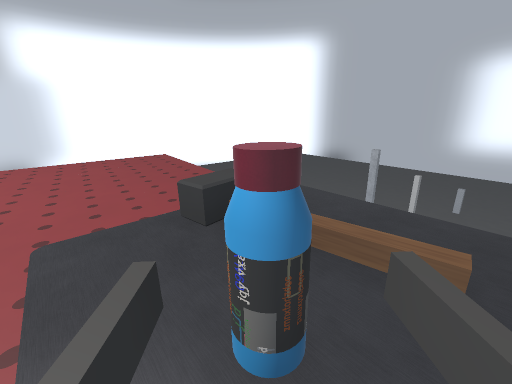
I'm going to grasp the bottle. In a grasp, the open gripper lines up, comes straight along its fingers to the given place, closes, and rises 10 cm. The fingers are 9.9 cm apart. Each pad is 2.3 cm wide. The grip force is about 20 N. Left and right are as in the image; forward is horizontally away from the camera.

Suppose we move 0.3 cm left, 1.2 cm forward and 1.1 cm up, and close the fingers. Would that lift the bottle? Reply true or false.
true
